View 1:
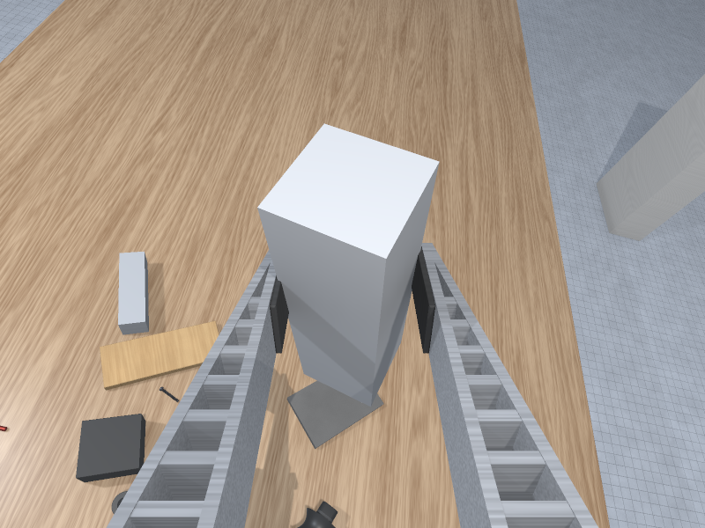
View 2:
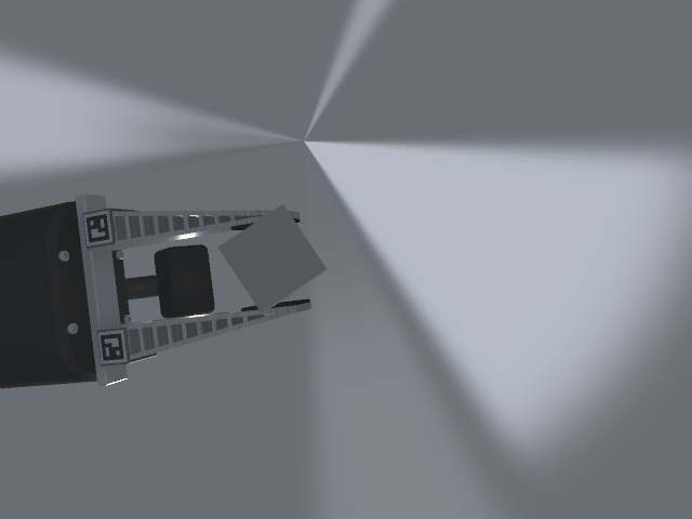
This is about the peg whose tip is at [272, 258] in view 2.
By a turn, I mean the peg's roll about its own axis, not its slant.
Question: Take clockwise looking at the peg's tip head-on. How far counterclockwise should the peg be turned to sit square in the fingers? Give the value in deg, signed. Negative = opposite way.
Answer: -26

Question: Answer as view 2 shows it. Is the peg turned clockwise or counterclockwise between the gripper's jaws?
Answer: Counterclockwise

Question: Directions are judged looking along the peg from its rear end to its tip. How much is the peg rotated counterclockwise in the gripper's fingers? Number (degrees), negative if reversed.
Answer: -26
